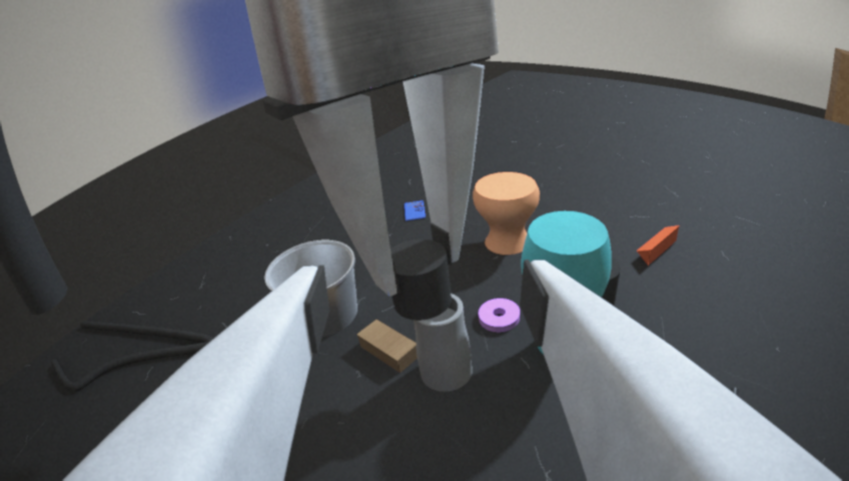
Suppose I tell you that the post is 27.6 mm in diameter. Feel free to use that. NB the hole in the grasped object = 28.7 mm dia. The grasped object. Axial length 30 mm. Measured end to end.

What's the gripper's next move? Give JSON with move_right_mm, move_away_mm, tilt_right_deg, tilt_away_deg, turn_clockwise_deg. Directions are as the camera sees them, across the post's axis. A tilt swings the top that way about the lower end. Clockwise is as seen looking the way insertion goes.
{"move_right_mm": 7.3, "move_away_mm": -6.1, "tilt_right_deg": 0, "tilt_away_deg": 0, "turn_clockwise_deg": 0}

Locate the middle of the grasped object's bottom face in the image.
[422, 300]

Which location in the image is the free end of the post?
[437, 307]

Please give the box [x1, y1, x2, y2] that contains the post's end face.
[413, 292, 461, 324]

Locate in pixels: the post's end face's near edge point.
[440, 324]

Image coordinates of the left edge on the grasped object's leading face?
[393, 305]

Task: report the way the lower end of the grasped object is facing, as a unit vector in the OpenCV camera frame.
[0.12, 0.83, 0.54]

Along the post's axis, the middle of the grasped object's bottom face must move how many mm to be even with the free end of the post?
1 mm

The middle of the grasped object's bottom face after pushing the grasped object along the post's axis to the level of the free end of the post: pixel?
[422, 302]
